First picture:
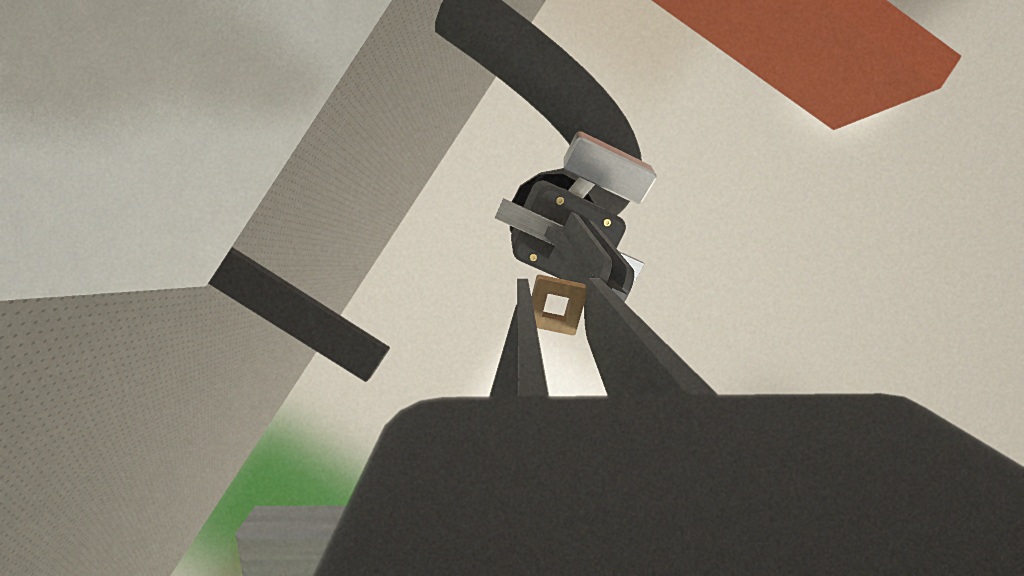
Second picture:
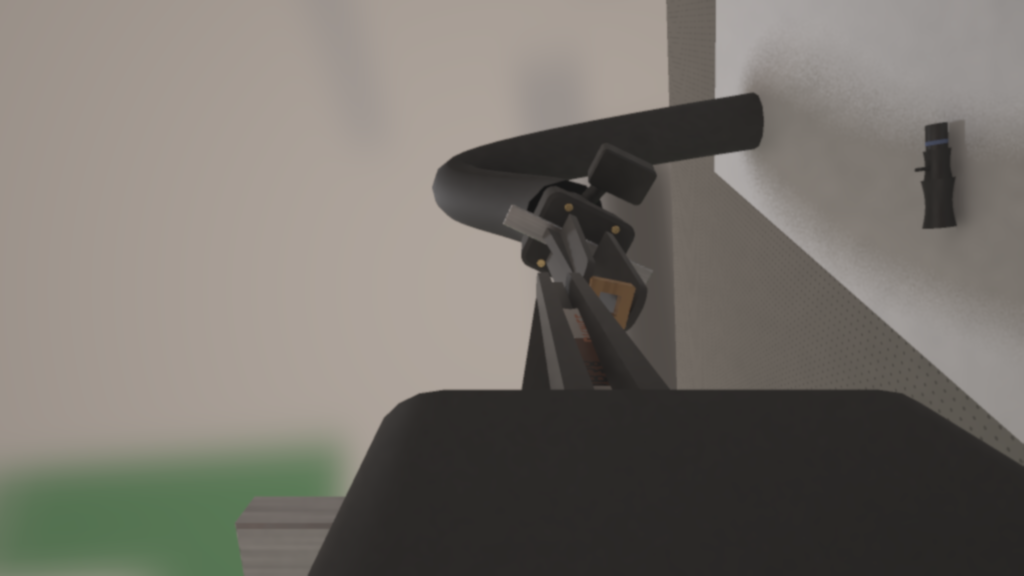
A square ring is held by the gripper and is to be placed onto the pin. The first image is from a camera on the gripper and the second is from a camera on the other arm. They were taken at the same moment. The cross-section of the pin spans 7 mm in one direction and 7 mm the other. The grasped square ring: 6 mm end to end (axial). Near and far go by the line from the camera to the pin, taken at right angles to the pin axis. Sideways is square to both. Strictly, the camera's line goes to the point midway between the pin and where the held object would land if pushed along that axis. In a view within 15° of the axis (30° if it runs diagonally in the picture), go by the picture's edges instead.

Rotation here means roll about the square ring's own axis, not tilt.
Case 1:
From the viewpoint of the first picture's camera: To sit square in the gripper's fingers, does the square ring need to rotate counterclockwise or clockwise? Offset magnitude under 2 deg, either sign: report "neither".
Counterclockwise
